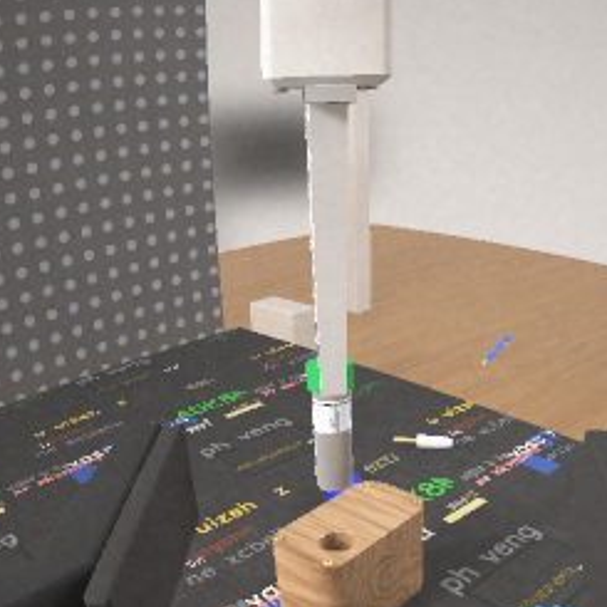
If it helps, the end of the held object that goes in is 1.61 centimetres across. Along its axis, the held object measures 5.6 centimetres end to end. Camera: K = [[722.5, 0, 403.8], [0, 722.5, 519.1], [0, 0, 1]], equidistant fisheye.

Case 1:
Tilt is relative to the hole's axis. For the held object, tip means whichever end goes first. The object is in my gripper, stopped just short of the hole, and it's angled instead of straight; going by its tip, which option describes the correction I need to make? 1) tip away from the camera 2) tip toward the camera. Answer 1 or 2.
1
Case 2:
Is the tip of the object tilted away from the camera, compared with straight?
No
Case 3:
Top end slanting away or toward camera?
away
